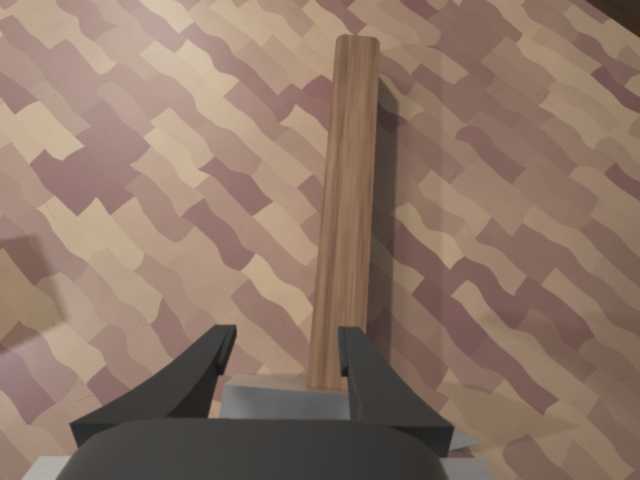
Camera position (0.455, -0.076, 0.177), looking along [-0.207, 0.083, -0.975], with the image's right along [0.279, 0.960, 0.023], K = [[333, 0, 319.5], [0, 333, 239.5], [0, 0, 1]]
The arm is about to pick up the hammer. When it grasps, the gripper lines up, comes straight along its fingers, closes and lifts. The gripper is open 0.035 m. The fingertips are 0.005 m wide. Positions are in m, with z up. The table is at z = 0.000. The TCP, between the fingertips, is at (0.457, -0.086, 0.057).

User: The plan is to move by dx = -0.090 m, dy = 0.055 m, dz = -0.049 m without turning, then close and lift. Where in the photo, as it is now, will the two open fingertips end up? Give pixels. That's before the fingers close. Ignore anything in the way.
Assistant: (316, 138) and (378, 140)

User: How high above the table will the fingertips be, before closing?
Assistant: 0.008 m

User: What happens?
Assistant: It swings in the fingers, since they grip too far from its center of mass.

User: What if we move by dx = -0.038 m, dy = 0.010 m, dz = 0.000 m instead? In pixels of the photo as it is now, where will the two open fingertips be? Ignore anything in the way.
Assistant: (238, 221) and (332, 223)

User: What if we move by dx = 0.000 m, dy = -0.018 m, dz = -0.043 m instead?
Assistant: (220, 336) and (295, 337)

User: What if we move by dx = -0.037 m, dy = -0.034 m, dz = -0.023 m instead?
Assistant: (152, 264) and (234, 265)
